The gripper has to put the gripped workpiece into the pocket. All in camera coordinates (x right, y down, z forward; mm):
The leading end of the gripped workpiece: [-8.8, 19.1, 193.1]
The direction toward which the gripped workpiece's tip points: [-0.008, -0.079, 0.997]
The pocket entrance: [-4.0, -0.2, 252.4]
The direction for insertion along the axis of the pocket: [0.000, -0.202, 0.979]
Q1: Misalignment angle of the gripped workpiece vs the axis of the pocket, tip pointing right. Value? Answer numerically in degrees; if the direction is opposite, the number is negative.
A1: -0.4
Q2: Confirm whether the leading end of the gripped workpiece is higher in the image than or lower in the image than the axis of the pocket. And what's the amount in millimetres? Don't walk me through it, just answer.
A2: Lower, 6.9 mm
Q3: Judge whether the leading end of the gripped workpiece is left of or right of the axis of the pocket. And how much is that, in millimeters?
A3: Left, 4.8 mm
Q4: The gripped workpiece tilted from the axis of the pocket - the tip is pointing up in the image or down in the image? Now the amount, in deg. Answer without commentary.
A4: Down, 7.1 degrees
